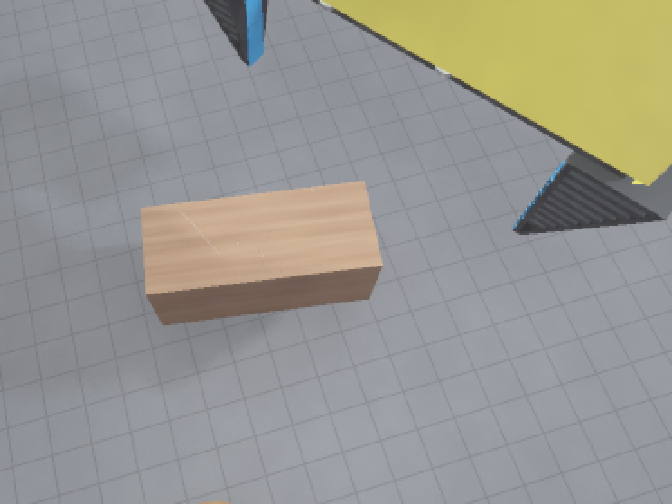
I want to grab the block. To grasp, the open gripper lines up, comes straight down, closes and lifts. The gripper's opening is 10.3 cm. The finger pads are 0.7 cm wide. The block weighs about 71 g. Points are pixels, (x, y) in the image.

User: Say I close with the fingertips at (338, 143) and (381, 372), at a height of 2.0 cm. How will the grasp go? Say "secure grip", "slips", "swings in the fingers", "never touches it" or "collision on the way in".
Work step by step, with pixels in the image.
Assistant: Way in: clear.
The fingers overlap it by 1.6 cm from their tips.
Width at the pads: 3.6 cm
Once gripped, the pads press on it head-on.
Weight: about 71 g
Center of mass: (260, 255), 4.0 cm horizontally from the middle of where it's gripped
The pads can hold that.
Answer: secure grip
